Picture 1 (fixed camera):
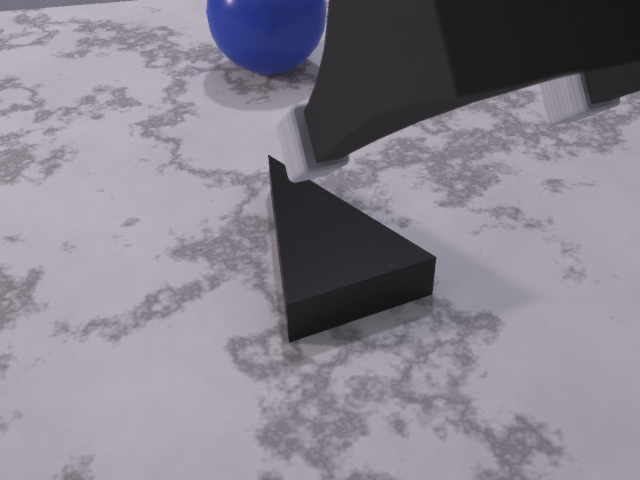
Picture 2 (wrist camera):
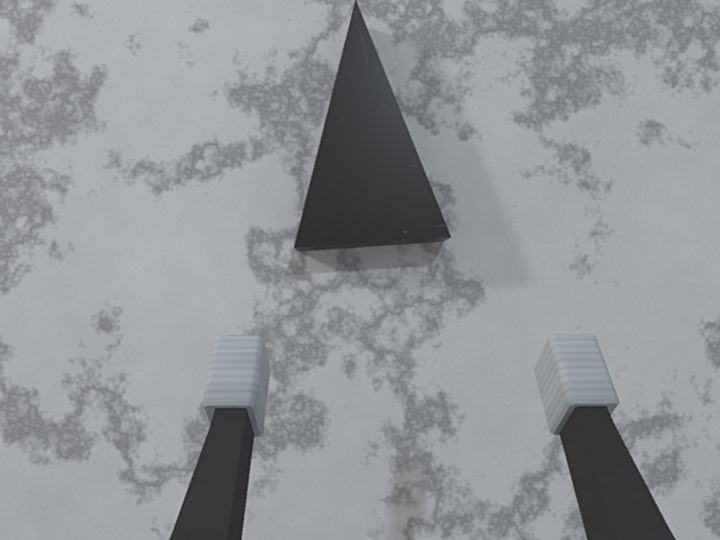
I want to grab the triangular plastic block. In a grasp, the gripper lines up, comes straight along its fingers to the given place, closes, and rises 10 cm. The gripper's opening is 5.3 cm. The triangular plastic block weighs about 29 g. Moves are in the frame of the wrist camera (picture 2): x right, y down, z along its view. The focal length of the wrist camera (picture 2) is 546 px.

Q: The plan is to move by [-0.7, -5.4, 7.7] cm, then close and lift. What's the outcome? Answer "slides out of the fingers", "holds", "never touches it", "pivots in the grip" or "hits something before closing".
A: holds

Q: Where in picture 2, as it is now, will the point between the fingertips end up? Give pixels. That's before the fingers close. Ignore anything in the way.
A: [365, 156]

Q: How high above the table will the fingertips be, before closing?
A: 0.8 cm

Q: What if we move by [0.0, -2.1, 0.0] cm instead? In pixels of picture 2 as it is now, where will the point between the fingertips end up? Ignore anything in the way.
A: [404, 245]

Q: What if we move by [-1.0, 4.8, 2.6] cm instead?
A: [352, 536]

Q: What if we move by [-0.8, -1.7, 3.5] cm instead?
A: [362, 267]

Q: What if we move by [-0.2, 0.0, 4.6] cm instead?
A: [384, 327]
